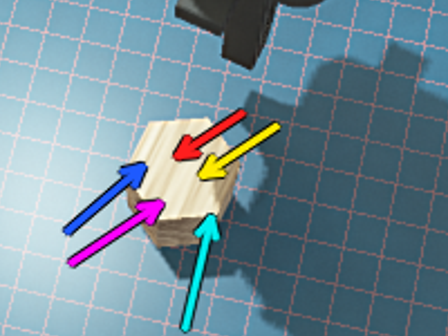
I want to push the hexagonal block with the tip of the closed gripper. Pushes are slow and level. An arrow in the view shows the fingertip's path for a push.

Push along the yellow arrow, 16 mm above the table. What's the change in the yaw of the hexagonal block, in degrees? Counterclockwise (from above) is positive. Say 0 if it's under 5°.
0

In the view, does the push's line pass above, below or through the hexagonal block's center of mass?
Through it

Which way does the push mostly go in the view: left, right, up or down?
left
